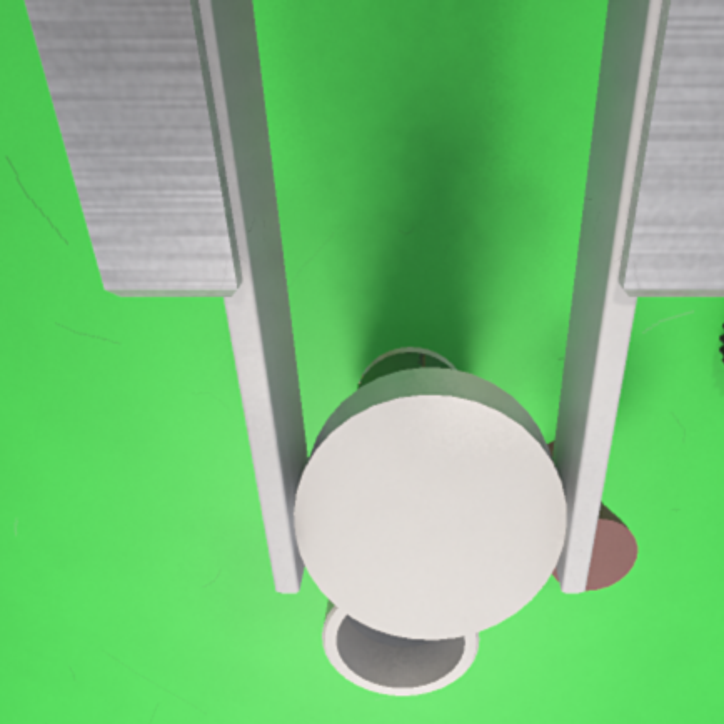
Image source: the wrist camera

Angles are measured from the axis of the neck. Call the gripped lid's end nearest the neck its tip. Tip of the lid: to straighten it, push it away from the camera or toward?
Toward

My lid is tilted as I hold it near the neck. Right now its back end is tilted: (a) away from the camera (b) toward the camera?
b

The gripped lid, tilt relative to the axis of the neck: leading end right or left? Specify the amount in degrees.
0 degrees

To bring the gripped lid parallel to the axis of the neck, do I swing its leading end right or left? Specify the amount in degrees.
0 degrees

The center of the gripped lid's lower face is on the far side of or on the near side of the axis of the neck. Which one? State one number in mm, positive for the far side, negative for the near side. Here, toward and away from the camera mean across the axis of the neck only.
-41.9

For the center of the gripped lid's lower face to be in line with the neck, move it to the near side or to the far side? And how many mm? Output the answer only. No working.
Far side, 41.9 mm

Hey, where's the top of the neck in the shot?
[400, 644]

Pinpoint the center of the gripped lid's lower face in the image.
[430, 491]

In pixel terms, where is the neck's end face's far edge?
[399, 695]

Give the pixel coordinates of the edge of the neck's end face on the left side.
[325, 642]

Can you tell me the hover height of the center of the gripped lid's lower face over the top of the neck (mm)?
10.3 mm

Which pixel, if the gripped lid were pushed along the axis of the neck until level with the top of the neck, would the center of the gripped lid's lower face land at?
[430, 457]
